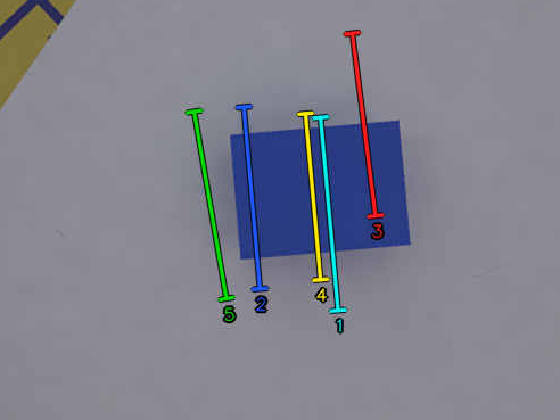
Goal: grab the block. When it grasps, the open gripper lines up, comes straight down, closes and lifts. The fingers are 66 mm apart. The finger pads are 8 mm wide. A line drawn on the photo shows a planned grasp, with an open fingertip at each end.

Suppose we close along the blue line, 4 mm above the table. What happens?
It's held firmly, and lifts cleanly.
